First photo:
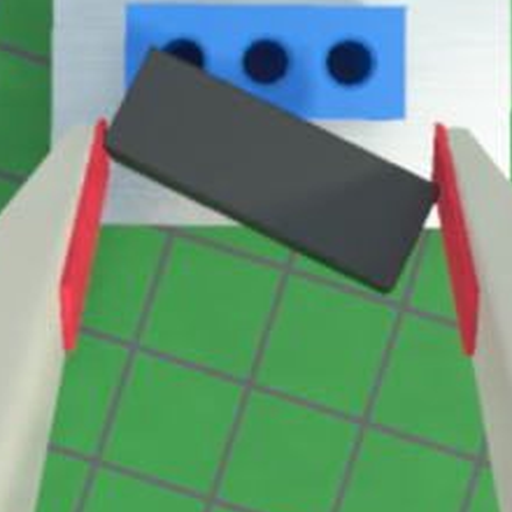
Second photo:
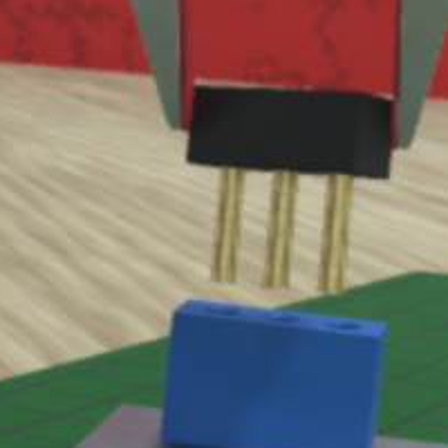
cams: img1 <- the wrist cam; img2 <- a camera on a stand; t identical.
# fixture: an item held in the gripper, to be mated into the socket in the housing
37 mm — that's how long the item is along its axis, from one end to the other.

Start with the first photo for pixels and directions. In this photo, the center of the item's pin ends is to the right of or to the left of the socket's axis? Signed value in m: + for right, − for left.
0.000

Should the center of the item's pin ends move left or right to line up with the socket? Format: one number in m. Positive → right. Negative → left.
0.000

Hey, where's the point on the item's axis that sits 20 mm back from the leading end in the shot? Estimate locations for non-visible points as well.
[270, 182]

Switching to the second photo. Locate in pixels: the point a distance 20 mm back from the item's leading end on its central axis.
[285, 181]

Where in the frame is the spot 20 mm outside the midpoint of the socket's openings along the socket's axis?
[292, 217]

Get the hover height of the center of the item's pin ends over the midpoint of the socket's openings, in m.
0.009 m

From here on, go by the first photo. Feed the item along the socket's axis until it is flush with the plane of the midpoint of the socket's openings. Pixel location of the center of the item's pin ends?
[268, 195]

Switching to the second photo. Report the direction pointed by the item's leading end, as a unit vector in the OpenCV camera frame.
[-0.09, 0.99, -0.07]

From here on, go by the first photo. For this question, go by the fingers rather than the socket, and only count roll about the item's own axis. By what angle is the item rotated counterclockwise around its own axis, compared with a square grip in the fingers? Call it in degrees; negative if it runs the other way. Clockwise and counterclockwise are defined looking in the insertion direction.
-26

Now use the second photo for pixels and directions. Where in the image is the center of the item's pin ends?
[275, 288]

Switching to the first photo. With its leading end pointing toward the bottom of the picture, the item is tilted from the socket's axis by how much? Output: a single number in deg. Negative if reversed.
9

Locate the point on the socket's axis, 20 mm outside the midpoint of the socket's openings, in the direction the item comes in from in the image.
[269, 54]

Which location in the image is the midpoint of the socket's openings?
[265, 61]

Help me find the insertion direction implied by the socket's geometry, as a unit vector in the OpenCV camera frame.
[0.00, 0.01, 1.00]

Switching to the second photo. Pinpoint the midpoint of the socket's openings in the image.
[281, 317]

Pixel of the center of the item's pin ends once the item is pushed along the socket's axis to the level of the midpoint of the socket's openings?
[270, 335]

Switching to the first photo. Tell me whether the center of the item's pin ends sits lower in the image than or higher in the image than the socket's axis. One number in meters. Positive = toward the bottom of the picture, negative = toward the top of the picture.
0.019

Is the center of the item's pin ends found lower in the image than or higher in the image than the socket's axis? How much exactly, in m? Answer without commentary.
Lower, 0.019 m

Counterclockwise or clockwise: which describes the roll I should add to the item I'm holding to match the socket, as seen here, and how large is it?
Counterclockwise, 26°.

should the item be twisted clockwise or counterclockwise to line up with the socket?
counterclockwise

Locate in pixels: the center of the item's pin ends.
[270, 198]
